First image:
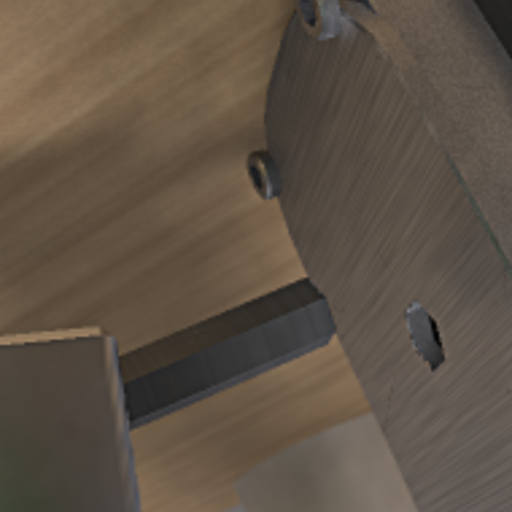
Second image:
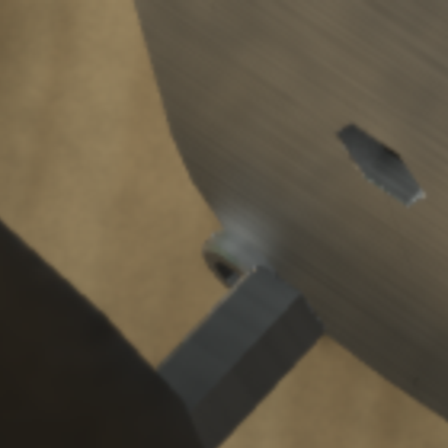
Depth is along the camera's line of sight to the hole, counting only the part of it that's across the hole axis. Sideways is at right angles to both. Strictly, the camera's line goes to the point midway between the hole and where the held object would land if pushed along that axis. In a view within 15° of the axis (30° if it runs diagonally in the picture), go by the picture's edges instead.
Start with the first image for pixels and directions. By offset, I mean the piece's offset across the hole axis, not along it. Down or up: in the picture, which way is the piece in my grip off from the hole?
up
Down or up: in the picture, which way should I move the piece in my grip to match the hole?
down
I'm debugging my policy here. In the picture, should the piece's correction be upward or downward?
Downward
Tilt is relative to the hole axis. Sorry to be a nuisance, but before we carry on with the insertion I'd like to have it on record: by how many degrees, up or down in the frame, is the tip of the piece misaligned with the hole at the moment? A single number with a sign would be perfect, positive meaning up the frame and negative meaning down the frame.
+2°
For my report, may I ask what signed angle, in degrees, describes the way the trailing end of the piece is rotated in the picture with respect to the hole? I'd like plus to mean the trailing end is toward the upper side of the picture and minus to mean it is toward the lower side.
-2°
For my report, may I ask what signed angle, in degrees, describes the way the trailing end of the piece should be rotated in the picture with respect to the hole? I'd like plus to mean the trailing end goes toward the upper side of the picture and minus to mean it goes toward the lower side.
+2°
